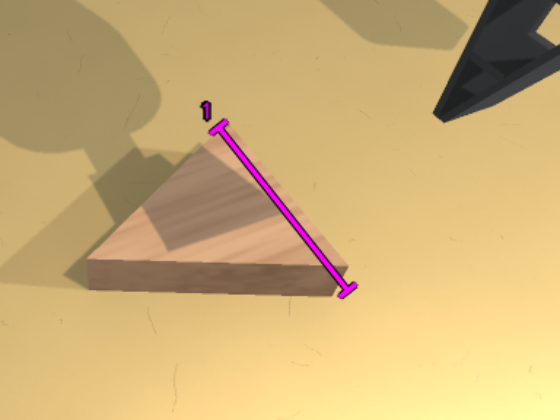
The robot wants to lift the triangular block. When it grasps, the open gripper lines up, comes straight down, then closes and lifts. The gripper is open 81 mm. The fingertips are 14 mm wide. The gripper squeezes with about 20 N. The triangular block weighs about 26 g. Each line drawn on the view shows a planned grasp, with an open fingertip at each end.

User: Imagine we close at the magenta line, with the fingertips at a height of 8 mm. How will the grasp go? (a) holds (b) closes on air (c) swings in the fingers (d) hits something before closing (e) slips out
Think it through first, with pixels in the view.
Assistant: Open fingertips: (218, 127) and (347, 290)
Way in: clear.
The fingers overlap it by 10 mm from their tips.
Width at the pads: 69 mm
Once gripped, the pads press on it head-on.
Weight: about 26 g
Center of mass: (217, 226), 22 mm horizontally from the middle of where it's gripped
The pads can hold that.
Answer: a
